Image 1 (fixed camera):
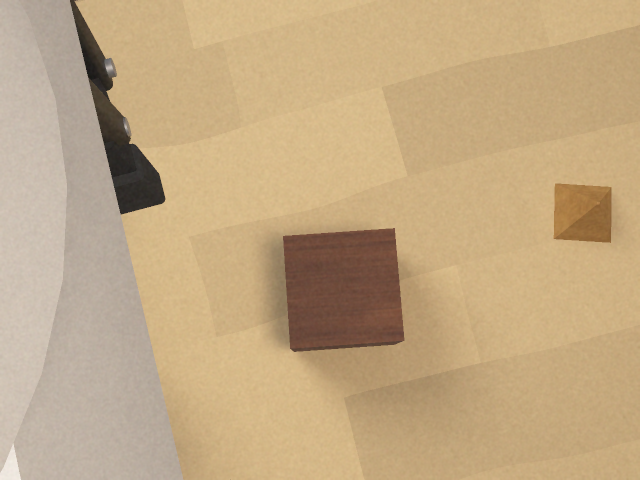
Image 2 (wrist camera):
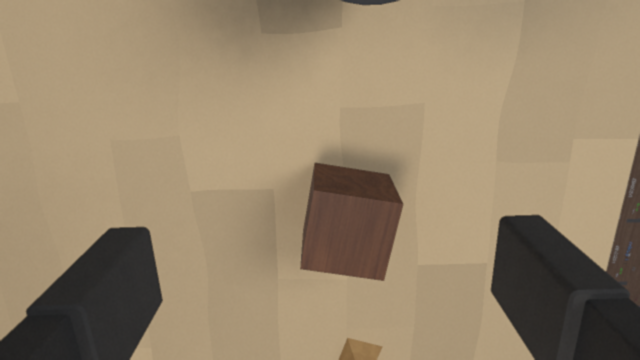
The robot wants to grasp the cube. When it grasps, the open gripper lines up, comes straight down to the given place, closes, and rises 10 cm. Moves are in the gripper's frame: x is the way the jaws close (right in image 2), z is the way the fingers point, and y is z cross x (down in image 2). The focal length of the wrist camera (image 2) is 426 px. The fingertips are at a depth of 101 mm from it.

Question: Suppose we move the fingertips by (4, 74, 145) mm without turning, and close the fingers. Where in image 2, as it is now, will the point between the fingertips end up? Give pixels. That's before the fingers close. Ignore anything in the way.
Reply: (330, 243)

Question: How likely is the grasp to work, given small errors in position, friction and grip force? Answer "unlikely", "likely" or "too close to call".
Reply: likely
